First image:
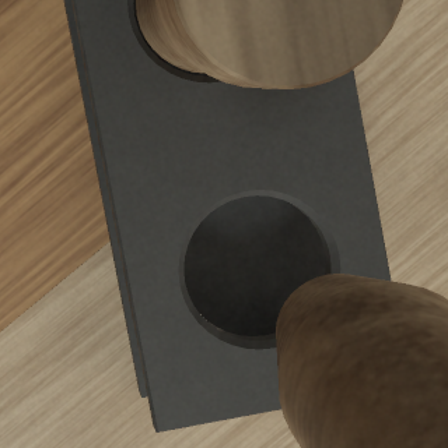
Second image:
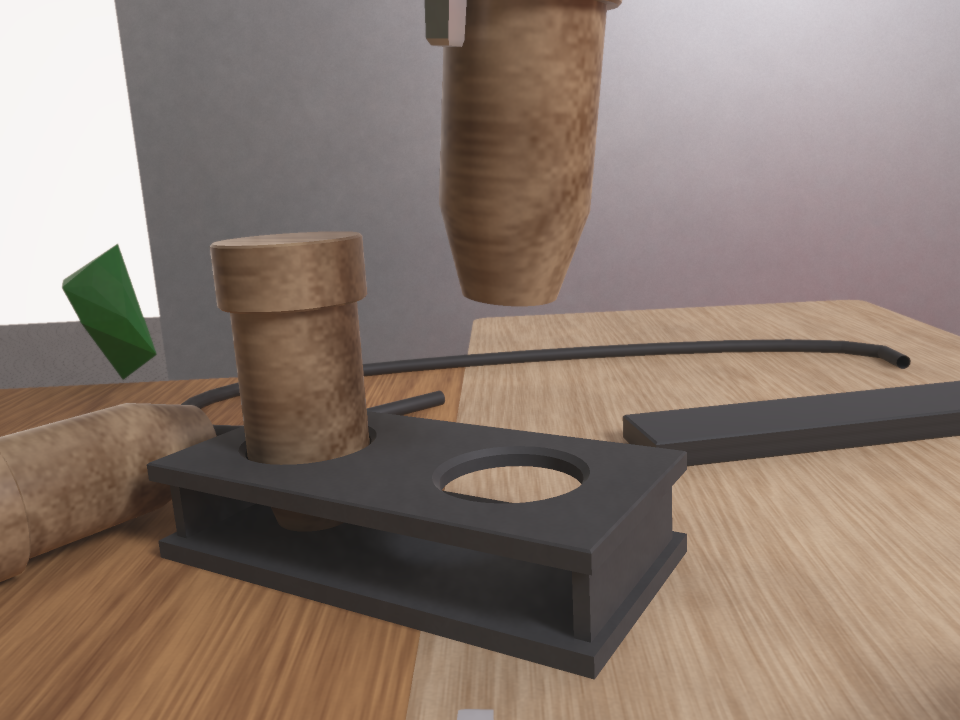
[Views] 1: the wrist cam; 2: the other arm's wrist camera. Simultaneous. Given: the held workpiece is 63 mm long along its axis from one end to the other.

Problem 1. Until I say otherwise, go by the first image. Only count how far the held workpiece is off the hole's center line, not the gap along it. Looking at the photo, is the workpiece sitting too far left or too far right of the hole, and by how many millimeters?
Too far right, 1 mm

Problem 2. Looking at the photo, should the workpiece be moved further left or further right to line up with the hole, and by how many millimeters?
Further left, 1 mm

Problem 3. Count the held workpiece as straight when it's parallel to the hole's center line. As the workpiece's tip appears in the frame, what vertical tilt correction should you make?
Tip tilted down

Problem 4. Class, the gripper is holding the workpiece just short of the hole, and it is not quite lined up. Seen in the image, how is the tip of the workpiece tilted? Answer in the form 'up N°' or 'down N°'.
up 7°

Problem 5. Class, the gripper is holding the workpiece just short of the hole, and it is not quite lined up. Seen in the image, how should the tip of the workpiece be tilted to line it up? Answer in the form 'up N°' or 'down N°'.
down 7°

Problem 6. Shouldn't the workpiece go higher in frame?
Yes

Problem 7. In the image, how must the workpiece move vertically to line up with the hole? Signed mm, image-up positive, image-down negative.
+1 mm
